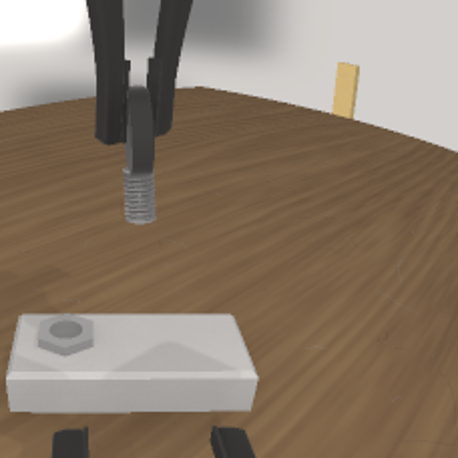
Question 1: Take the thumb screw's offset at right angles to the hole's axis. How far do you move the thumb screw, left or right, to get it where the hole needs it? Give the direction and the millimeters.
23.2 mm left
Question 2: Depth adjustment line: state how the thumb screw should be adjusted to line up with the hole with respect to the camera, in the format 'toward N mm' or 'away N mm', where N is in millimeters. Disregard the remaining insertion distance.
toward 18.0 mm
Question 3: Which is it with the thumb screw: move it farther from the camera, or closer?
Move it closer to the camera, 18.0 mm.
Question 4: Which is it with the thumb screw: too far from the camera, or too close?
Too far from the camera, 18.0 mm.
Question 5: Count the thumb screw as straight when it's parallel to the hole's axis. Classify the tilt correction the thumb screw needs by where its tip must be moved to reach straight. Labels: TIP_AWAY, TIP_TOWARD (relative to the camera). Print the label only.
TIP_AWAY
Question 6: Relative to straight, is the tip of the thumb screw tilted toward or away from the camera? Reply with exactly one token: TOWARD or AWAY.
TOWARD
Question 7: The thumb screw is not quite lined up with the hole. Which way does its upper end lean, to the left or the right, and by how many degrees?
To the left, 3°
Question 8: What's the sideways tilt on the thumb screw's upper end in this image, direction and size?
Left, 3°
